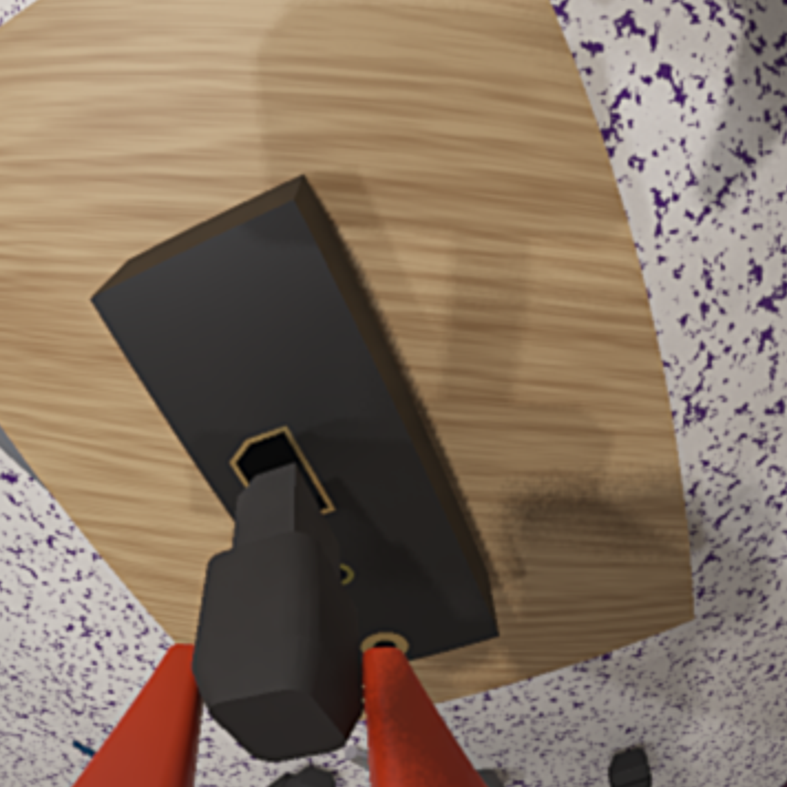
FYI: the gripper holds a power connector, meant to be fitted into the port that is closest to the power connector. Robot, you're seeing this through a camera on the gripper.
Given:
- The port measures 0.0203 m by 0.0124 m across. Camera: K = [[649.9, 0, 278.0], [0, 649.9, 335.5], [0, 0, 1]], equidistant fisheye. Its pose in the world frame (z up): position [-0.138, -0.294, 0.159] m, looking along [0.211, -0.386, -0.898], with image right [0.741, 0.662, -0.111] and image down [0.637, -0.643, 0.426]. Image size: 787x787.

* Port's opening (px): [279, 480]
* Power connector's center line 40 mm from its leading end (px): [280, 708]
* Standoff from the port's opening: 14 mm
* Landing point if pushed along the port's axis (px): [293, 468]
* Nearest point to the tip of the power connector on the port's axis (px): [270, 527]
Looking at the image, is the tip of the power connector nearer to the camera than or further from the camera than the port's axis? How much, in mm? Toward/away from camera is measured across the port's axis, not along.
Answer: Nearer, 4 mm
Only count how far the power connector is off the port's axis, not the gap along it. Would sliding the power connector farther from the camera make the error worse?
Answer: No
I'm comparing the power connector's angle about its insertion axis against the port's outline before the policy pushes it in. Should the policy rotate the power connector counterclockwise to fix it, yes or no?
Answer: Yes.
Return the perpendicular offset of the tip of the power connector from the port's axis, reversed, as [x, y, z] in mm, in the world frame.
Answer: [0.2, -4.2, 0.0]
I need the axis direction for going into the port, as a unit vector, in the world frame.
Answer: [0.00, 0.00, -1.00]
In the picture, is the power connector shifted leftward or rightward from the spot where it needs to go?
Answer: It's shifted rightward.
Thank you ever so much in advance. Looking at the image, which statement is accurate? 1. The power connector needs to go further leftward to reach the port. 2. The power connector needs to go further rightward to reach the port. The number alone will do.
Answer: 1
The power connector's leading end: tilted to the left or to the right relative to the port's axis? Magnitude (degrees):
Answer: Left, 5 degrees
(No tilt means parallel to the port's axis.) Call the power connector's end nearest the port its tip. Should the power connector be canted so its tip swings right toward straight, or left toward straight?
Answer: Right
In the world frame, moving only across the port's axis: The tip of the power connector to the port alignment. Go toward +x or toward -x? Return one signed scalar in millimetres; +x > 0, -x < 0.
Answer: 0
